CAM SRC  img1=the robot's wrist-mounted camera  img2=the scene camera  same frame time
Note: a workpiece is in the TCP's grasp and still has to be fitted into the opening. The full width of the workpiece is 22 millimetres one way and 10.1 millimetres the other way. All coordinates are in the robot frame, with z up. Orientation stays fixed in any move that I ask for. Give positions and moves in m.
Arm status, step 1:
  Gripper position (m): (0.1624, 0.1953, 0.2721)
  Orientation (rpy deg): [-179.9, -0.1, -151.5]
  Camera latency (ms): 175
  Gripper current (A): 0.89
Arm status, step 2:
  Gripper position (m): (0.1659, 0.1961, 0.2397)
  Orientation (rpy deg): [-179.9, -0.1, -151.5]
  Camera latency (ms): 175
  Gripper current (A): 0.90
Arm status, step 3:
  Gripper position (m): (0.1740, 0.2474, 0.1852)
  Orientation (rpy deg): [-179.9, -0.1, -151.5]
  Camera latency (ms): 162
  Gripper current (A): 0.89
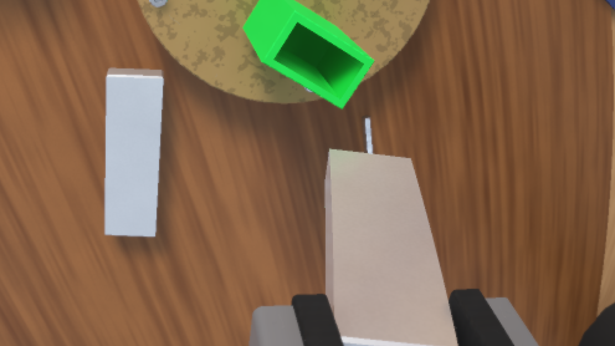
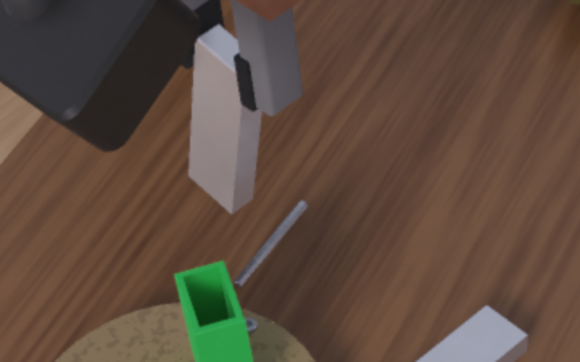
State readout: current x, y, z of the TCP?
(0.1740, 0.2474, 0.1852)
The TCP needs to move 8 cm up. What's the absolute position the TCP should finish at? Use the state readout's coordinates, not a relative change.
(0.1740, 0.2474, 0.2652)
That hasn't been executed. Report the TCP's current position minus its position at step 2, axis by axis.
(0.0081, 0.0513, -0.0545)
